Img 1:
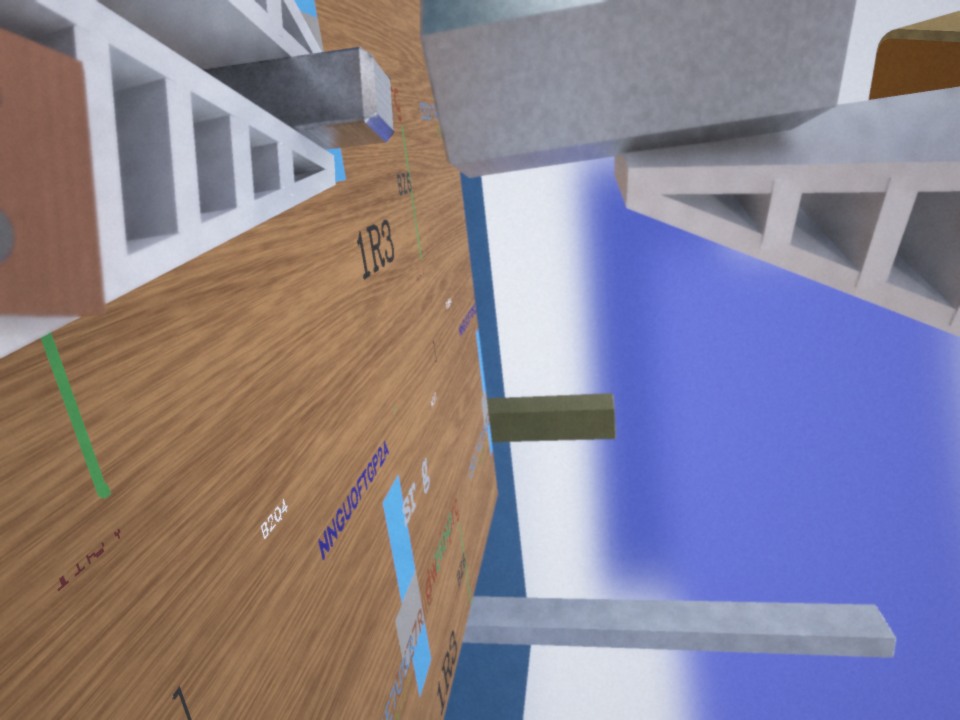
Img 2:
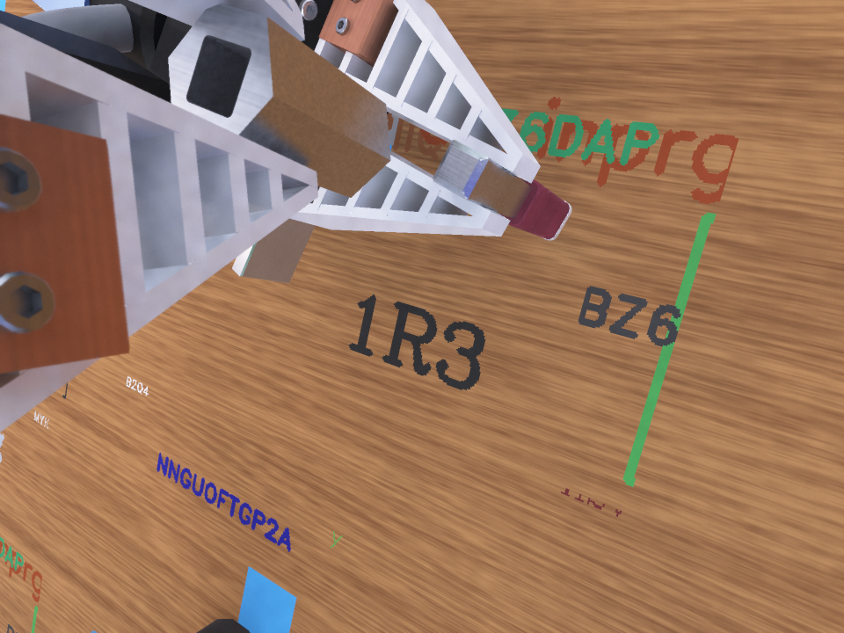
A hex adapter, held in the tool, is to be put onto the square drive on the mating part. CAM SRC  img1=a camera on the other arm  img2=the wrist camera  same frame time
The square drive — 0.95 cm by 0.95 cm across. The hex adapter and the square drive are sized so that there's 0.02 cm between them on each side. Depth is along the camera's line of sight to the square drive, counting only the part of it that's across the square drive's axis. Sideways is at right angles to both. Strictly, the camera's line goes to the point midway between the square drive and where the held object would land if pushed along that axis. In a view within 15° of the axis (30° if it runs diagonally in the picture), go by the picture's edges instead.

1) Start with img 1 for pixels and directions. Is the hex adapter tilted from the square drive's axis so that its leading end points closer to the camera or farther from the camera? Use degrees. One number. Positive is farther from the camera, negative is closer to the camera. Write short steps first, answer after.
If it were straight, the hex adapter would be seen about 80° from end-on
It's seen about 81° from end-on
Its back end leans 81 - 80 = 1° farther from the camera, so its leading end points closer to the camera
Answer: -1

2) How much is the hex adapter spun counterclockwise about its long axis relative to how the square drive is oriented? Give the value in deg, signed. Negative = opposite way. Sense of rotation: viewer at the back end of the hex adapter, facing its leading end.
7

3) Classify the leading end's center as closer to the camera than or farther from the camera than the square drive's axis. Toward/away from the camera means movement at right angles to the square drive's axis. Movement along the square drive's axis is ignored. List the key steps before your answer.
Img 1: leading end at [445, 73], square drive at [383, 95]
Img 2: leading end at [347, 143], square drive at [457, 168]
Let g be the gap along the axis, d the offset away from img 1's camera, and s the offset downward in img 1
s ≈ -1.4 mm
In img 1 it looks 6.4 mm out along the axis: 0.96 g + 0.27 d = 6.4
In img 2 it looks 21.8 mm out along the axis: 0.44 g - 0.83 d - 0.34 s = 21.8
Solving: g = 12.1 mm, d = -19.3 mm
Answer: closer
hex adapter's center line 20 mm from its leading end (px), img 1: [651, 37]
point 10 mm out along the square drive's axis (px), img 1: [457, 86]
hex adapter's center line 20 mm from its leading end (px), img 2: [281, 109]
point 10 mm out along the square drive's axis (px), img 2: [436, 157]
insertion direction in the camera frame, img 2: [0.45, -0.04, 0.89]
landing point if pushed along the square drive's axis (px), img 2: [378, 157]
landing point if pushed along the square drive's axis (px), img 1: [331, 89]
